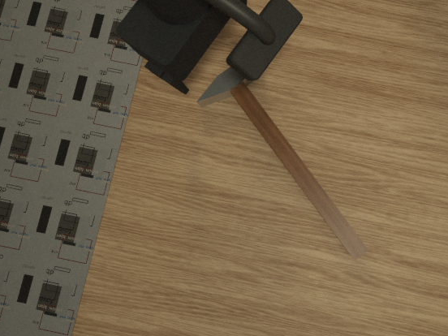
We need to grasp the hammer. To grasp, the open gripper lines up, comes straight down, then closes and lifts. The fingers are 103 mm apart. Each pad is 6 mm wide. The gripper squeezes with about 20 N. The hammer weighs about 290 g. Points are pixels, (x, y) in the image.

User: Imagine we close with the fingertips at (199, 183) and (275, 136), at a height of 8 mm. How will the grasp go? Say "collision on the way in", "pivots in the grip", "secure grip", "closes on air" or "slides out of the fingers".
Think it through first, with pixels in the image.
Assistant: Way in: a finger hits the hammer at (273, 132).
Answer: collision on the way in
